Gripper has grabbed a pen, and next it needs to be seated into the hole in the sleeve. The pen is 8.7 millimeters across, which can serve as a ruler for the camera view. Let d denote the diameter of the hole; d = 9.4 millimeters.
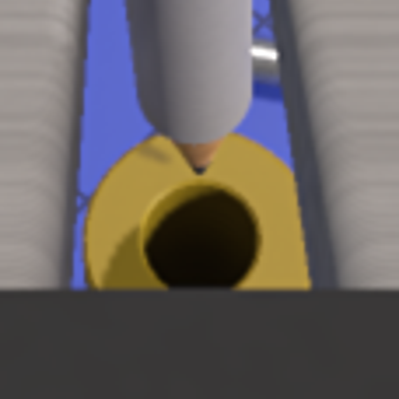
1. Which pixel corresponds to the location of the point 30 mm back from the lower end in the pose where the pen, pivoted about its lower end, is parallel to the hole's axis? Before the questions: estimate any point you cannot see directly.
[208, 25]
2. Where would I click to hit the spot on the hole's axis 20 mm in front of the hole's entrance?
[205, 153]
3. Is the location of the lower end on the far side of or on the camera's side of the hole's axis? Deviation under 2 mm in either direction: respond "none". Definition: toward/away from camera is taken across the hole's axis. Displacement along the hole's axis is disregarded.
far side
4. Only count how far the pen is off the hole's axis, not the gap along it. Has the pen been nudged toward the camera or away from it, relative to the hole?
Away from it
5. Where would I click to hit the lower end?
[199, 170]
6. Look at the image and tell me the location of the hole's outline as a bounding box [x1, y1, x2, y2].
[143, 183, 257, 296]
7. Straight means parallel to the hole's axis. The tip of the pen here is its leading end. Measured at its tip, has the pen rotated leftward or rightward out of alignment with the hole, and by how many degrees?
Rightward, 3°
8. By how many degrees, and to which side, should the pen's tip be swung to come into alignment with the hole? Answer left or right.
3 degrees, left
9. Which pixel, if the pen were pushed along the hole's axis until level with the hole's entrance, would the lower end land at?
[199, 178]
